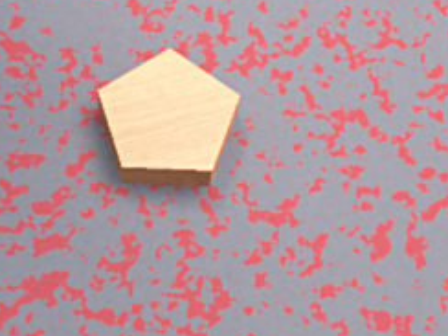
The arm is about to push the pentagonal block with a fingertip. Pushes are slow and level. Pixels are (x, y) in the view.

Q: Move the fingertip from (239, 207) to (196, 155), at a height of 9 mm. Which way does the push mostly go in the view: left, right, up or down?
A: up

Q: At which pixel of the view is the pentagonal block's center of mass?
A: (167, 122)

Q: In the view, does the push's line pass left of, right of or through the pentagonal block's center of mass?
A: Through it

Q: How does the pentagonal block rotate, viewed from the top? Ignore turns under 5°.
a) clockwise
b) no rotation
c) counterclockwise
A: b
